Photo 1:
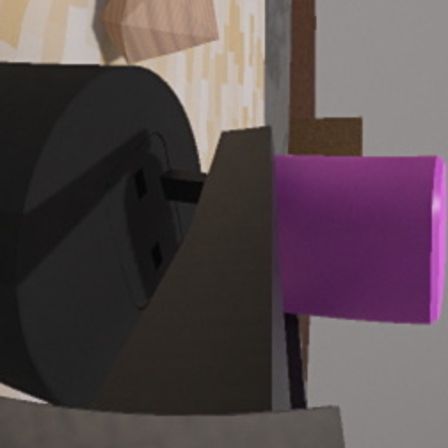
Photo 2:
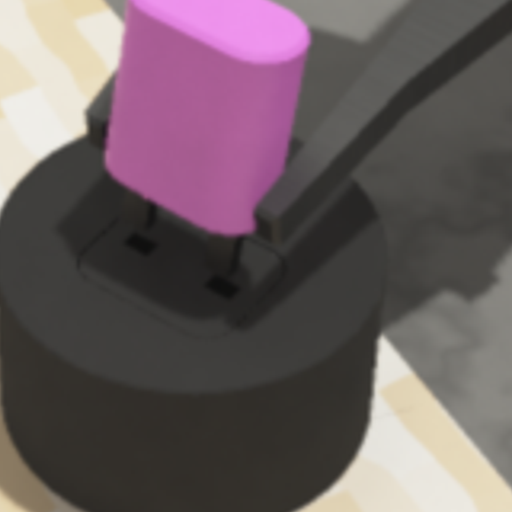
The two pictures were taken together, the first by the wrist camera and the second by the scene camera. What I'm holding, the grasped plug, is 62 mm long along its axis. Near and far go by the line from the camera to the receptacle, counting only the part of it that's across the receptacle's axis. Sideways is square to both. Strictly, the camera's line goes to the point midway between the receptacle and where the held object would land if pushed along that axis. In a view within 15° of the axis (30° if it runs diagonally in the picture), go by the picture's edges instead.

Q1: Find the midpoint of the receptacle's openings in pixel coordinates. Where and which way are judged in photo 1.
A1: (148, 221)
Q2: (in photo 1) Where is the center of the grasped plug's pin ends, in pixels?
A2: (174, 222)
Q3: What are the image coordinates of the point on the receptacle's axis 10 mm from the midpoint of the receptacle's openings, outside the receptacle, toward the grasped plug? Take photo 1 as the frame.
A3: (186, 226)
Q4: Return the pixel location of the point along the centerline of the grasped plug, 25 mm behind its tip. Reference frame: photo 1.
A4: (271, 235)
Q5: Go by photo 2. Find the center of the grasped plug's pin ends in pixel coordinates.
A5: (178, 246)
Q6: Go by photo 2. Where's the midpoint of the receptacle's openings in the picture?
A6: (181, 265)
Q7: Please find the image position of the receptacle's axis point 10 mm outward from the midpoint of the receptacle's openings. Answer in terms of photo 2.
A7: (181, 232)
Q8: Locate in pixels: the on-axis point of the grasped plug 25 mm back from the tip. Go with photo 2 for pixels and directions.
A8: (194, 154)
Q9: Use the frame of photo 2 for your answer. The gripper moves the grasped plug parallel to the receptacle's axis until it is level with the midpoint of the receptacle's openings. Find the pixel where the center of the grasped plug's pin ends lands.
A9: (178, 267)
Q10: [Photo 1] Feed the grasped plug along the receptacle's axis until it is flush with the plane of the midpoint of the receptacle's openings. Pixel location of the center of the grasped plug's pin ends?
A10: (150, 219)
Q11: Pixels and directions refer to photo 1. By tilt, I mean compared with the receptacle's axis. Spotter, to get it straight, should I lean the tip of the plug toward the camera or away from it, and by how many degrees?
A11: Toward the camera, 8.0°
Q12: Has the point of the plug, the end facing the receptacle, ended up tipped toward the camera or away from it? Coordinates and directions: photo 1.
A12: Away from it
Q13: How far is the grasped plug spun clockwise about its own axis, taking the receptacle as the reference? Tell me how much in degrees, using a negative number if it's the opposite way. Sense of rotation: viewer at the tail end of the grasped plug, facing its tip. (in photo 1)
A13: 0.0
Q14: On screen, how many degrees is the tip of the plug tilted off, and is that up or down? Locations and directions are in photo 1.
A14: 2.7°, up
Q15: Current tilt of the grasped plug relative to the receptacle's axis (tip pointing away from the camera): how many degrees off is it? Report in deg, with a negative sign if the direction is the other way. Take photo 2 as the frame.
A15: -5.1
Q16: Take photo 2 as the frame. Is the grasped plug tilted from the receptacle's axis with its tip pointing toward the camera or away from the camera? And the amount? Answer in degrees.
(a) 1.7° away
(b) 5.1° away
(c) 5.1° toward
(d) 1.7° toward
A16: c
